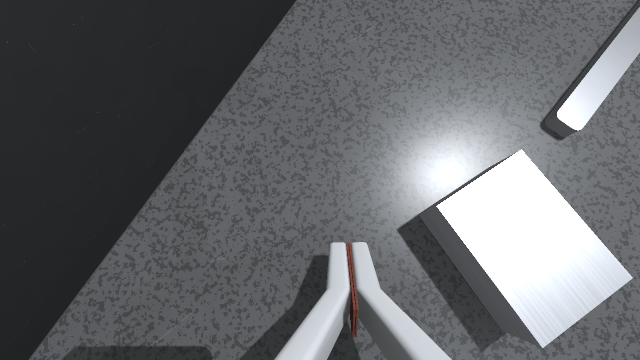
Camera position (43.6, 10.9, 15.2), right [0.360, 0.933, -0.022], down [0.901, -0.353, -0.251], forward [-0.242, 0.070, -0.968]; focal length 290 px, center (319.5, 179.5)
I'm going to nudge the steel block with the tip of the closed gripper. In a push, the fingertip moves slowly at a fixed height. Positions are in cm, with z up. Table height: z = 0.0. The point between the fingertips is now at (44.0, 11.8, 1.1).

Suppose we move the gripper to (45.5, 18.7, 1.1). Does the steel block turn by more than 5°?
Yes

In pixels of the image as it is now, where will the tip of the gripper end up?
(495, 233)

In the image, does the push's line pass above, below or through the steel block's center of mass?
Above it

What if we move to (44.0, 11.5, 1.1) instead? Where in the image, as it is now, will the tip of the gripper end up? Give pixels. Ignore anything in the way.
(343, 258)

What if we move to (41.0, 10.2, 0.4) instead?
(295, 211)

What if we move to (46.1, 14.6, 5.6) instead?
(470, 288)
